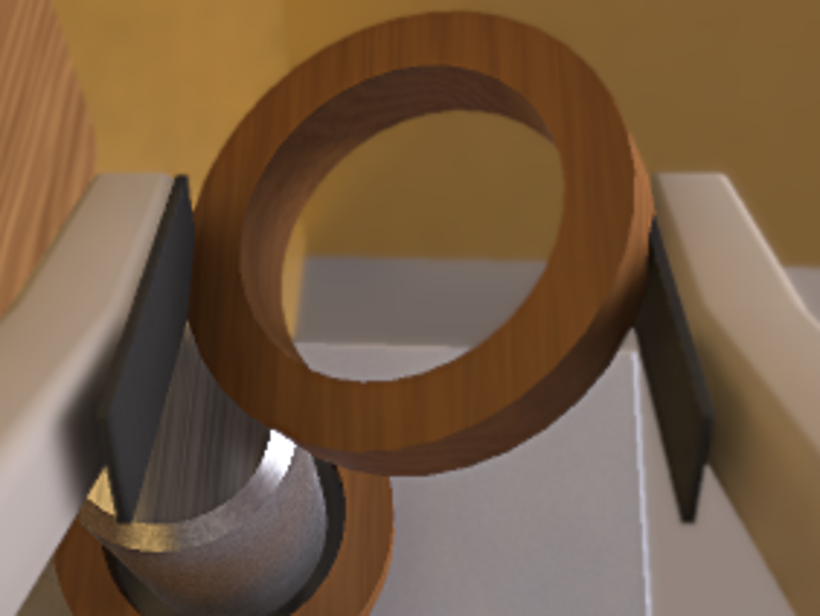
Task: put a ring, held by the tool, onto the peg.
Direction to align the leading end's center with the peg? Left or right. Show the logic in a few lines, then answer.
Leading end at (428, 253), peg at (167, 418)
Gap along the axis ≈ 11.6 mm
Pushed straight on, it lands at (427, 305)
Its miss has a component of 279.7 px right
Scale that way ≈ 10.42 px/mm
Offset = 279.7 / 10.42 = 26.8 mm
So: left

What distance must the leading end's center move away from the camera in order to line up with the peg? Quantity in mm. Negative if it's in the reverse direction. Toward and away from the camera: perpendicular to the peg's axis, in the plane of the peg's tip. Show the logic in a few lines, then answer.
Leading end at (428, 253), peg at (167, 418)
Gap along the axis ≈ 11.6 mm
Pushed straight on, it lands at (427, 305)
Its miss has a component of 45.4 px farther from the camera
Scale that way ≈ 9.6 px/mm
Offset = 45.4 / 9.6 = 4.7 mm
So: -4.7

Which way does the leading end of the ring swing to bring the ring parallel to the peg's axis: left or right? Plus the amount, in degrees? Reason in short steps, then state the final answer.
Leading end at (428, 253)
10 mm back along its center line: (383, 203)
If it were straight, that would be at (428, 199)
The difference has a component of 43.2 px left
At about 11.99 px/mm, that's 43.2 / 11.99 = 3.6 mm
Its rear end leans asin(3.6 / 10) = 21° that way, so its leading end points right
So: left, 21 deg

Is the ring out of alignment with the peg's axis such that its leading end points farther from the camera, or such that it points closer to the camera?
closer

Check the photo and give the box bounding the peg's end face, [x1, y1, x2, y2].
[60, 321, 274, 523]

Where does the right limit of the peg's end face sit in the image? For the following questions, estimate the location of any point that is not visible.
(271, 392)

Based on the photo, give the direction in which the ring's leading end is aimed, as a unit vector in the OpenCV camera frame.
[0.37, 0.40, 0.83]
